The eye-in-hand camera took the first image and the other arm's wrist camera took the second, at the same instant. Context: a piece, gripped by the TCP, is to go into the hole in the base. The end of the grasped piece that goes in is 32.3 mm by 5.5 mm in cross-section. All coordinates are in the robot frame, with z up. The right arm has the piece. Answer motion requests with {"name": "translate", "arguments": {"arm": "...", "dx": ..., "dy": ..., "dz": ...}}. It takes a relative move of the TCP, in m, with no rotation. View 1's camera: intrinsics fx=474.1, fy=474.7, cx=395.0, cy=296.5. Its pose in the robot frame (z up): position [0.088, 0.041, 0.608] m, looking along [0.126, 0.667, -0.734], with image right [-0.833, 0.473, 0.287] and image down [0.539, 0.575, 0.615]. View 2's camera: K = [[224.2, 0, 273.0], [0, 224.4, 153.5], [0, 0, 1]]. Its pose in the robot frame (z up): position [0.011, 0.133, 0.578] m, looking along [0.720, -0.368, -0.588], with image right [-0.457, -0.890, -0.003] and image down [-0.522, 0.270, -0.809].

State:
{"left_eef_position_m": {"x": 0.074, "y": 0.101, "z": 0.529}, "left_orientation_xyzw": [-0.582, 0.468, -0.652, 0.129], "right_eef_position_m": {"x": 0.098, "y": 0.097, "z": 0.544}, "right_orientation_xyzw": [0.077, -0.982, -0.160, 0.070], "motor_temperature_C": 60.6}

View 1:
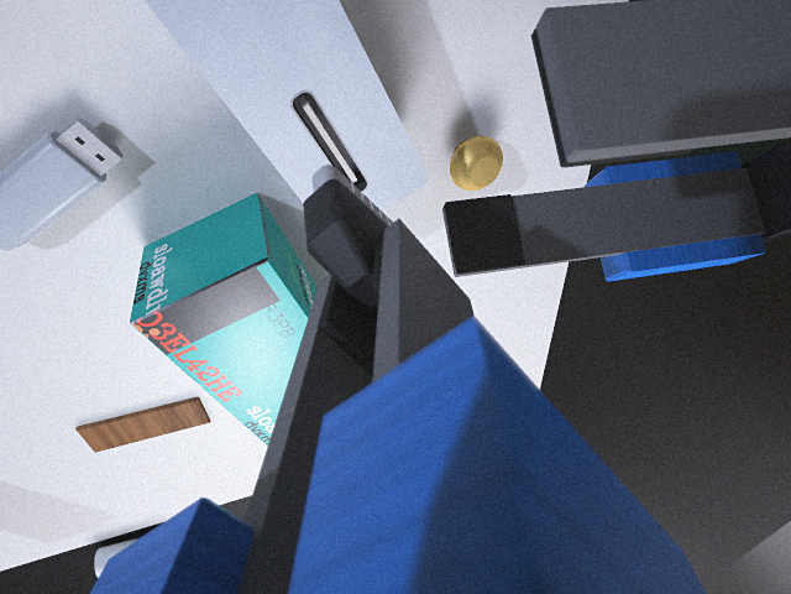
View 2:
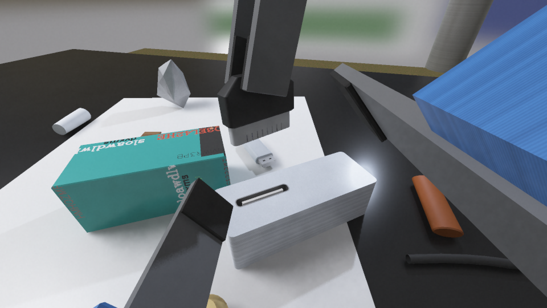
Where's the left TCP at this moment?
{"x": 0.074, "y": 0.101, "z": 0.529}
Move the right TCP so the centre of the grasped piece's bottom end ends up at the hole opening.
{"name": "translate", "arguments": {"arm": "right", "dx": 0.001, "dy": 0.000, "dz": -0.042}}
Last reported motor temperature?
60.6 C
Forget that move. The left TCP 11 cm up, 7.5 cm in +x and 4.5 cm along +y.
{"name": "translate", "arguments": {"arm": "left", "dx": 0.075, "dy": 0.045, "dz": 0.110}}
